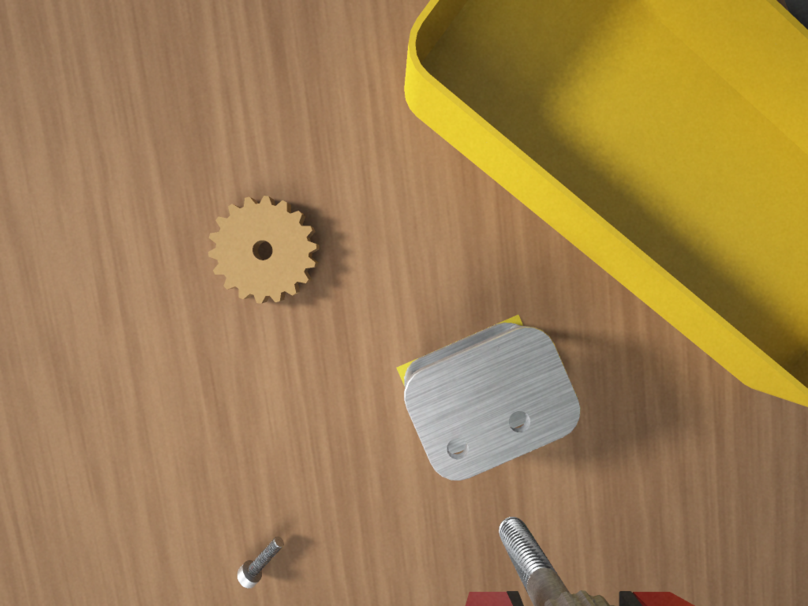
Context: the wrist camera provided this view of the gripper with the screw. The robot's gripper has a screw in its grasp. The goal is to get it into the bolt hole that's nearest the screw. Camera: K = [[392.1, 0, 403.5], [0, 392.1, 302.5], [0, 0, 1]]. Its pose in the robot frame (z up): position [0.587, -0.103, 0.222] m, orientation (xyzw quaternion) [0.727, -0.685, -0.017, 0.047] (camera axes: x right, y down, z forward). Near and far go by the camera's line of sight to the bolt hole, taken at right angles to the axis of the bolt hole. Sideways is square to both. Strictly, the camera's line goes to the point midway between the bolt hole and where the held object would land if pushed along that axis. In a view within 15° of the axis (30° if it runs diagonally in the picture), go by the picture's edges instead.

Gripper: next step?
Swing the screw's back end 2° left and 4° farther from the camera, pivoting on its tip. Move the screw 6.1 mm left and 7.0 mm closer to the camera. Then slide it straight in.
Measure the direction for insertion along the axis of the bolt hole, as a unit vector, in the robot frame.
[-0.09, -0.04, -1.00]
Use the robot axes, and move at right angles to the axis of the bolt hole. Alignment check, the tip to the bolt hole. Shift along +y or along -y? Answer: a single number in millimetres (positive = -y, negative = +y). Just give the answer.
-8.6
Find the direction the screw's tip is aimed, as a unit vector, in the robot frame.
[-0.17, -0.04, -0.98]
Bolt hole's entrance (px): [457, 448]
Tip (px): [512, 530]
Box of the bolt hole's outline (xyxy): [446, 438, 468, 459]
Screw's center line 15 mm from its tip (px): [530, 561]
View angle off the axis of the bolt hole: 22°
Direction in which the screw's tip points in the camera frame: [-0.01, 0.08, 1.00]
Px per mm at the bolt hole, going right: 2.5
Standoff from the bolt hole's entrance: 50.2 mm
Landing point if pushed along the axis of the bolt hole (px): [478, 458]
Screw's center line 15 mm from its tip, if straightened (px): [529, 567]
